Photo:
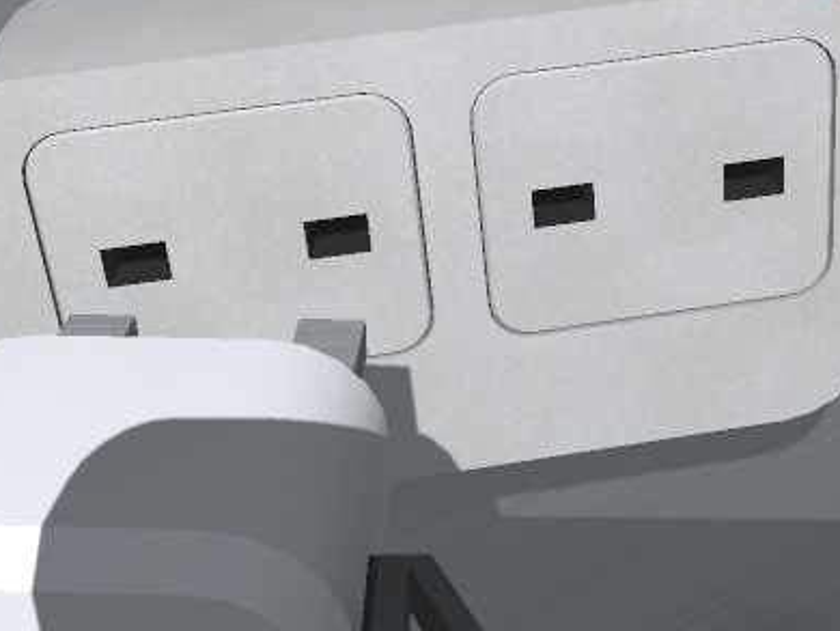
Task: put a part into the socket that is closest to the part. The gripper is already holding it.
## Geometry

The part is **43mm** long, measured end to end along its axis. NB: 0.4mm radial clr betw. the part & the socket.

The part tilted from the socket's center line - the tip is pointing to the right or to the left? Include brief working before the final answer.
Tip at [220, 332]
30 mm back along its center line: [126, 554]
If it were straight, that would be at [193, 546]
The difference has a component of 65.8 px to the left
At about 13.85 px/mm, that's 65.8 / 13.85 = 4.8 mm
Its back end leans asin(4.8 / 30) = 9° that way, so its tip points to the right
Answer: Right
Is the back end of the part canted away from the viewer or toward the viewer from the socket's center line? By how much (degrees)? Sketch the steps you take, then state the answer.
If it were straight, the part would be seen about 32° from end-on
It's seen about 35° from end-on
Its back end leans 35 - 32 = 3° away from the viewer, so its tip points toward the viewer
Answer: 3° away
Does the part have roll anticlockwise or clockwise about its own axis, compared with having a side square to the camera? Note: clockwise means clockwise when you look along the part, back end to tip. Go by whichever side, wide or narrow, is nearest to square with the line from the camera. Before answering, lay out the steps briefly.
Across its tip, its midline runs from [74, 329] to [366, 334]
Square to the camera, that would run from [79, 277] to [356, 384]
So it's rolled about 24° anticlockwise
Answer: Anticlockwise
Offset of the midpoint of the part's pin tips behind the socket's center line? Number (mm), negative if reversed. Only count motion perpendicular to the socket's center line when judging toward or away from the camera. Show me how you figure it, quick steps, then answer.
Tip at [220, 332], socket at [237, 250]
Gap along the axis ≈ 18.0 mm
Pushed straight in, it lands at [231, 244]
Its miss has a component of 5.0 px toward the viewer
Scale that way ≈ 8.13 px/mm
Offset = 5.0 / 8.13 = 0.6 mm
Answer: -0.6
